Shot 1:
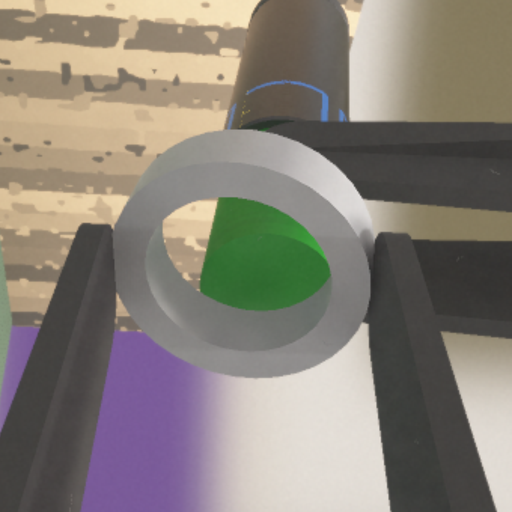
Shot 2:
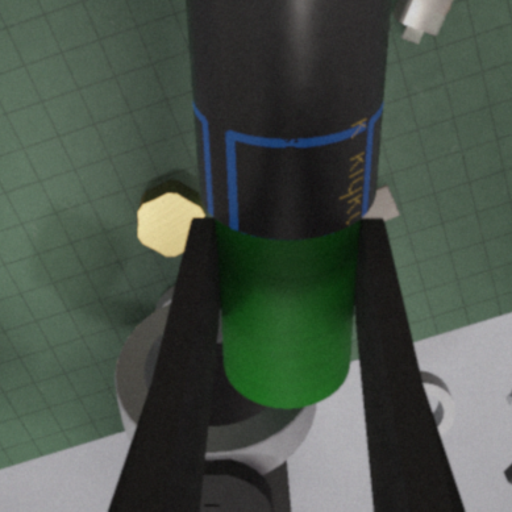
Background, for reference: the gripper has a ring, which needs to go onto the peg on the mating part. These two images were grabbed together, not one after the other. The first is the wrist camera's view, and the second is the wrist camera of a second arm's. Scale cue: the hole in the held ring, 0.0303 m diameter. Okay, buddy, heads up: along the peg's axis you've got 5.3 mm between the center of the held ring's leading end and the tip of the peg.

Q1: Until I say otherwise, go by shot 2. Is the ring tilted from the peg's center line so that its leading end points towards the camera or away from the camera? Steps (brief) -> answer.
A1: Leading end at (217, 364)
10 mm back along its center line: (219, 393)
If it were straight, that would be at (219, 397)
The difference has a component of 3.1 px away from the camera
At about 3.57 px/mm, that's 3.1 / 3.57 = 0.9 mm
Its rear end leans asin(0.9 / 10) = 5° that way, so its leading end points towards the camera
So: Towards
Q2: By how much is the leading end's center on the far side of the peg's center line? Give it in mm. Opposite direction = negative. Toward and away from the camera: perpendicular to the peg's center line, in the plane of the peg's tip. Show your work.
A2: Shot 2: leading end at (217, 364), peg at (287, 358)
Shot 1: leading end at (249, 240), peg at (268, 291)
Let g be the gap along the axis, d the offset away from shot 2's camera, and s the offset to the right in shot 2
s ≈ -14.4 mm
In shot 2 it looks 1.2 mm out along the axis: 0.7 g - 0.72 d - 0.05 s = 1.2
In shot 1 it looks -4.2 mm across the axis (right is positive): -1.0 d - 0.01 s = -4.2
Solving: g = 5.2 mm, d = 4.3 mm
So: 4.3
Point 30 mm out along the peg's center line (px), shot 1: (254, 409)
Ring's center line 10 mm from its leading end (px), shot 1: (238, 274)
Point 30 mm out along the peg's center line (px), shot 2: (286, 454)
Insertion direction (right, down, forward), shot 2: [0.00, -0.83, -0.55]
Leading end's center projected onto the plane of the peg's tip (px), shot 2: (215, 345)
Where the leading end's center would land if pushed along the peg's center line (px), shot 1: (251, 223)
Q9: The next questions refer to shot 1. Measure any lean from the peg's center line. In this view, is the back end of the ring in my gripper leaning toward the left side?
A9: Yes
